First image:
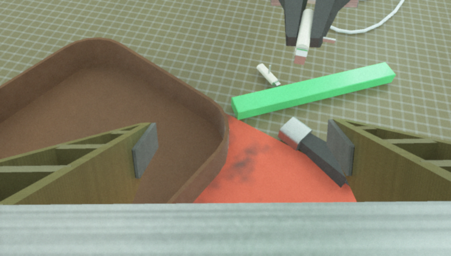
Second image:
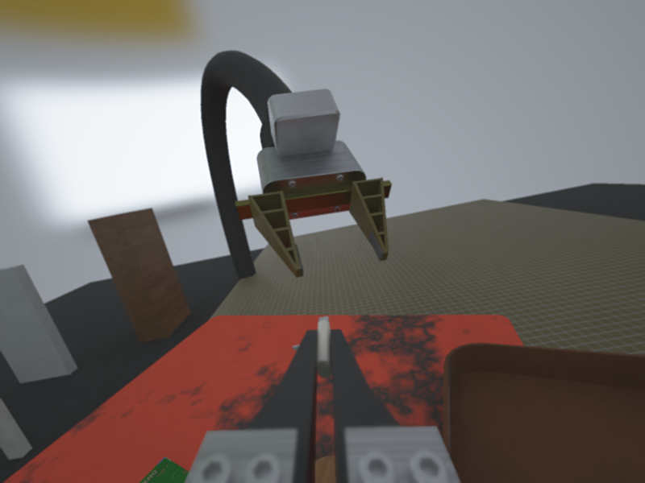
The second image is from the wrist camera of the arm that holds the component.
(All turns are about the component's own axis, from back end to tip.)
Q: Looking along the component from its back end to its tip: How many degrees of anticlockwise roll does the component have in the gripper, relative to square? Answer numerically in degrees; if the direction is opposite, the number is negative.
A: +9
